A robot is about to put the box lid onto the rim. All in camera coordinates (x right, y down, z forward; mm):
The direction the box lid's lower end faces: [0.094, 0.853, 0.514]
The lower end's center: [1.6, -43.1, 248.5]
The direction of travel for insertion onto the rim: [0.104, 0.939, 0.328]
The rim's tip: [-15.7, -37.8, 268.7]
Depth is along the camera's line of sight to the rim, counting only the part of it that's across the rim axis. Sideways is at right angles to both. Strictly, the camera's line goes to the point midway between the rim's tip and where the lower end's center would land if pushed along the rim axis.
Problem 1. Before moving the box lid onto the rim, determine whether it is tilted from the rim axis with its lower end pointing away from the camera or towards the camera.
away
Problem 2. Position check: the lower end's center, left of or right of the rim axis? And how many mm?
right, 17.6 mm
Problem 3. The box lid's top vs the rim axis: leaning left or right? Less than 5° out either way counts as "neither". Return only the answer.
neither
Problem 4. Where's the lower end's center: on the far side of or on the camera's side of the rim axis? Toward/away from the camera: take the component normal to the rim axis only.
camera's side
